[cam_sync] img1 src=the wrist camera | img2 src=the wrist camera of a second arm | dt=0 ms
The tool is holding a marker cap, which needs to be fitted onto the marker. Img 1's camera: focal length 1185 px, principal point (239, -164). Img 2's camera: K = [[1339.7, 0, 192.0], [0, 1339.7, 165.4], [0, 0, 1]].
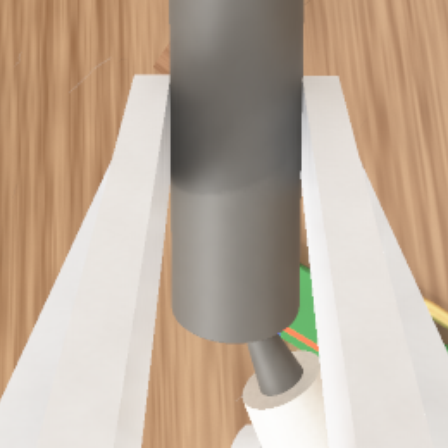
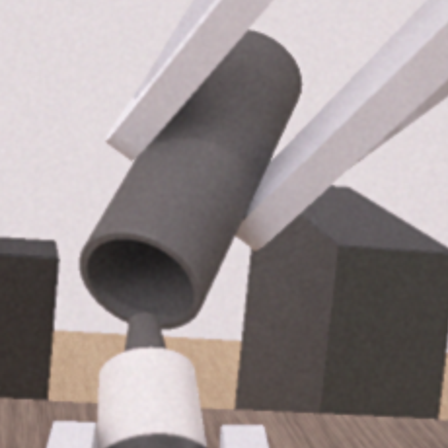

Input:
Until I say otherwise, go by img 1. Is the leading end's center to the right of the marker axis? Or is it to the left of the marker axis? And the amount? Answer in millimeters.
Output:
left, 1.3 mm
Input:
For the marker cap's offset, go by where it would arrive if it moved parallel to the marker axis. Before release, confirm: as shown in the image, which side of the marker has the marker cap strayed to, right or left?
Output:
Left
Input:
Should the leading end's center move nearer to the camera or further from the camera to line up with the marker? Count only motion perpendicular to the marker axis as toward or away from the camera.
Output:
further
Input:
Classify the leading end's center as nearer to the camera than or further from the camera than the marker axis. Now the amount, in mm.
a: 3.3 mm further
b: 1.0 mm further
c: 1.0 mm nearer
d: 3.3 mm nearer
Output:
c
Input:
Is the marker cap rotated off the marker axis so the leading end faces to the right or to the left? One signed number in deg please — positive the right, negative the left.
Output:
-23
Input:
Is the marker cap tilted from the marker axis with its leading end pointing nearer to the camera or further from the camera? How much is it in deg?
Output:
further, 10 degrees
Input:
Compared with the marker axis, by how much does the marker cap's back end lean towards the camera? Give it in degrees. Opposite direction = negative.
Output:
10
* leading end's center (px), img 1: (235, 306)
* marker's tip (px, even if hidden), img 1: (257, 329)
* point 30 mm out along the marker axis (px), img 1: (158, 121)
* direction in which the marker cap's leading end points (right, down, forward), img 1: [0.00, 0.98, 0.19]
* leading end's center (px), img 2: (139, 282)
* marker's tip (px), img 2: (143, 321)
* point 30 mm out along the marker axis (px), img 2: (131, 136)
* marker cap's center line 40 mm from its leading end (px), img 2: (238, 96)
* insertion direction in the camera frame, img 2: [0.08, 0.74, -0.66]
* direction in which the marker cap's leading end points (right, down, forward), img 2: [-0.32, 0.59, -0.74]
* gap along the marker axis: 4.6 mm
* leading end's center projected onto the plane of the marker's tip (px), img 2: (141, 314)
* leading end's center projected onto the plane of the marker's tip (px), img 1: (250, 337)
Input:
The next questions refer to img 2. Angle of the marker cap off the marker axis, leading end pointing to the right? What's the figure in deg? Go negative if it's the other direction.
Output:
-23
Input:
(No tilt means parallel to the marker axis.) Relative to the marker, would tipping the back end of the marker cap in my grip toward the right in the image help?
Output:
No
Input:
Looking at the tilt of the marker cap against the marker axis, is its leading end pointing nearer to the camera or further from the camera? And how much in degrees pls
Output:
nearer, 10 degrees
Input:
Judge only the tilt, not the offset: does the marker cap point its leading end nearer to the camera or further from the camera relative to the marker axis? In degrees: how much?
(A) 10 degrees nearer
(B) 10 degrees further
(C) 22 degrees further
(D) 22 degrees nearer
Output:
A
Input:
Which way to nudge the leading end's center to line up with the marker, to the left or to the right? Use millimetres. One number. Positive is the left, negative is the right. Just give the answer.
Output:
-0.2
